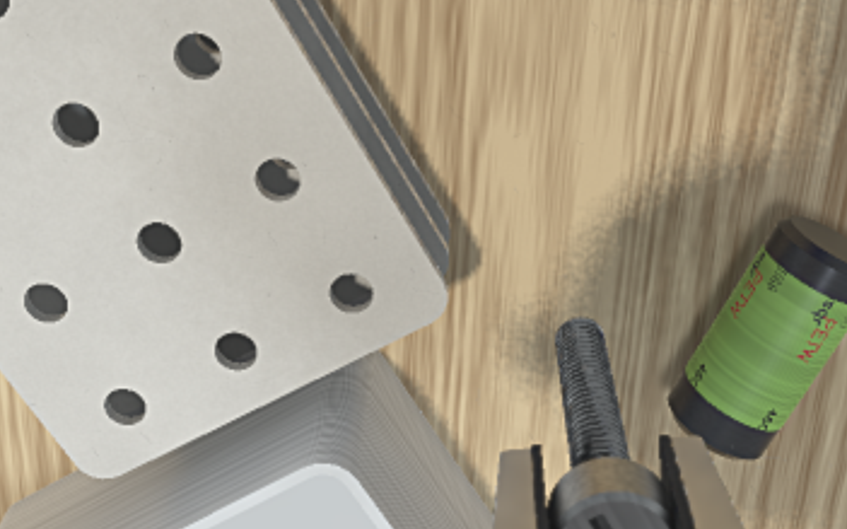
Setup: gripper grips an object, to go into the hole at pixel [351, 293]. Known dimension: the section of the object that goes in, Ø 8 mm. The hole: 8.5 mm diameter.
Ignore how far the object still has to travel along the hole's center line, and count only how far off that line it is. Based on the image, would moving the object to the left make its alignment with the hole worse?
No
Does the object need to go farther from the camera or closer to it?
Farther from the camera, by 14.9 mm.
